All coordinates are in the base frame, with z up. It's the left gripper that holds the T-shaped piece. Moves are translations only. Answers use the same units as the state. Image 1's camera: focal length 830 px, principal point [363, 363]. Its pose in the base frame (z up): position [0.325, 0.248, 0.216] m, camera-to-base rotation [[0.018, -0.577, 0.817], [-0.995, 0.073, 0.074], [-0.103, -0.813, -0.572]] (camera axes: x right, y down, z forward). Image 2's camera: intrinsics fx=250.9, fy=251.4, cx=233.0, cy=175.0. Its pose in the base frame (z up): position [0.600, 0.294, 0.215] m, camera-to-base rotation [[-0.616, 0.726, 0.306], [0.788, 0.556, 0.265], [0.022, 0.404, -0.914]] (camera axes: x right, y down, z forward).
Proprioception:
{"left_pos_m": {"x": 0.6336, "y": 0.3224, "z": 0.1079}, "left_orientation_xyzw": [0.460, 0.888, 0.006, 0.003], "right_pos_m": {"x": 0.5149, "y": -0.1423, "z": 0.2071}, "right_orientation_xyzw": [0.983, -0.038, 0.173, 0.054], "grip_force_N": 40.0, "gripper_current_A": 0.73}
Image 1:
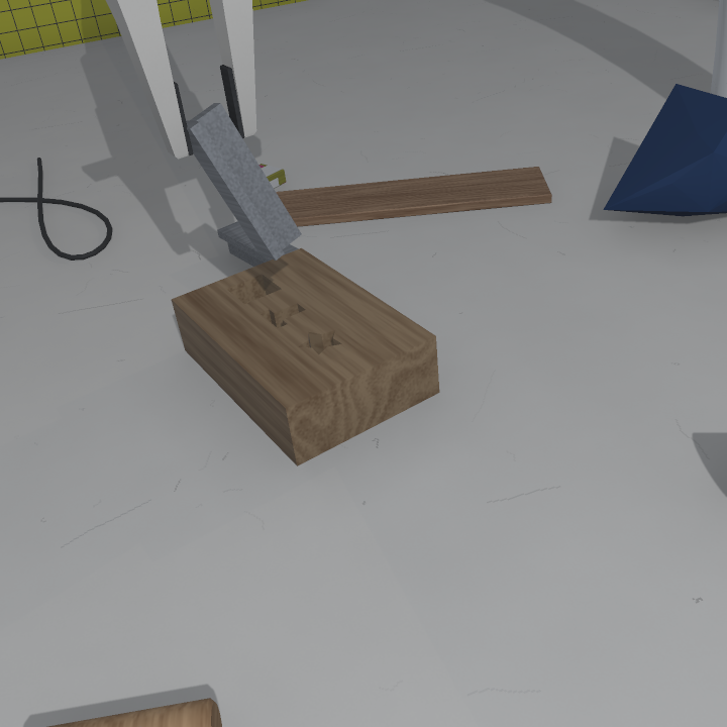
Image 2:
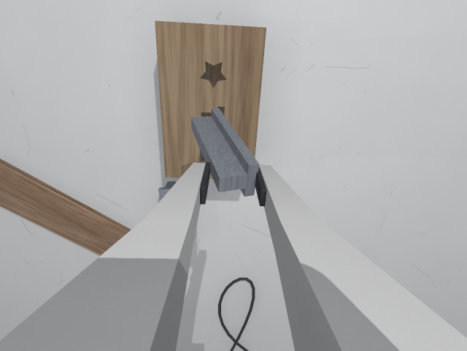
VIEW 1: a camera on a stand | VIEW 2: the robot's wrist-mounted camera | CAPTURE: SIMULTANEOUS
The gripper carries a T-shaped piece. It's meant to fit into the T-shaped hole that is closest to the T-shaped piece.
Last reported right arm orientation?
[0.983, -0.038, 0.173, 0.054]

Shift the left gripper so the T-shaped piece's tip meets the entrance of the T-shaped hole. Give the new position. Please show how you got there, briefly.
Now at {"x": 0.6336, "y": 0.3224, "z": 0.1079}
Move by {"x": 0.0016, "y": 0.0046, "z": -0.0339}
x: 0.6336 + 0.0016 = 0.6352
y: 0.3224 + 0.0046 = 0.3270
z: 0.1079 - 0.0339 = 0.0740
Answer: {"x": 0.6352, "y": 0.3270, "z": 0.0740}
